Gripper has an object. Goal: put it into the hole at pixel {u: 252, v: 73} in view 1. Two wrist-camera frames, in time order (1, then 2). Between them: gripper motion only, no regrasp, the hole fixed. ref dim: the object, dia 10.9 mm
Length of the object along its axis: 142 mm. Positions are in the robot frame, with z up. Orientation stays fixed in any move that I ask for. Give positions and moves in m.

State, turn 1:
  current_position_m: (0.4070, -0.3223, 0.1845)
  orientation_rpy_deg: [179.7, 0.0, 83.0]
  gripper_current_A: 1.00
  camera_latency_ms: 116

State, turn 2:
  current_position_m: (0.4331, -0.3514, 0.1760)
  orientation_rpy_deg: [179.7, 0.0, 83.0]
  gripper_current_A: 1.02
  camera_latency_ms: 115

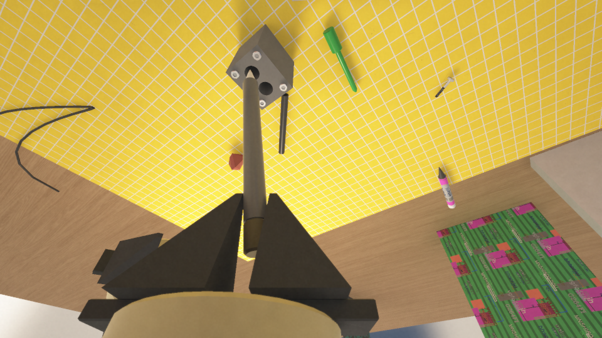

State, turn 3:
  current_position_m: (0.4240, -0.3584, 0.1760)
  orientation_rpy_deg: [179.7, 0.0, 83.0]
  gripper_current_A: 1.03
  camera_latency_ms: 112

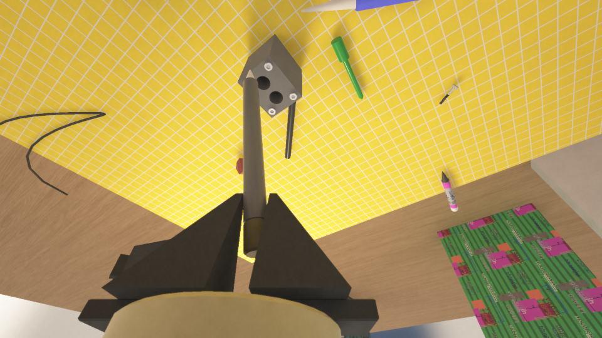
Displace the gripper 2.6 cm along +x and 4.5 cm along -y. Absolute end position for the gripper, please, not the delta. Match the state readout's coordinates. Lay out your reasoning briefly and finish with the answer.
Now at (0.4240, -0.3584, 0.1760)
Move by (0.0260, -0.0450, 0.0000)
x: 0.4240 + 0.0260 = 0.4500
y: -0.3584 - 0.0450 = -0.4034
z: 0.1760 + 0.0000 = 0.1760
Answer: (0.4500, -0.4034, 0.1760)
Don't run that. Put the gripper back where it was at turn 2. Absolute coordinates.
(0.4331, -0.3514, 0.1760)
